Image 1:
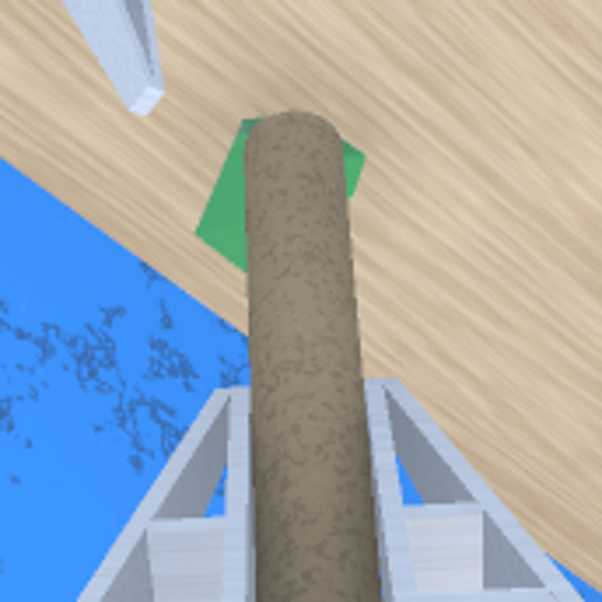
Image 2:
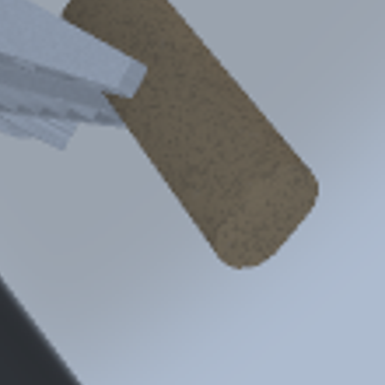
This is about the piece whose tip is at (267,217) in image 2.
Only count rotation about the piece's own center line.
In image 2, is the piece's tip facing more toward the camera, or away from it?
Toward
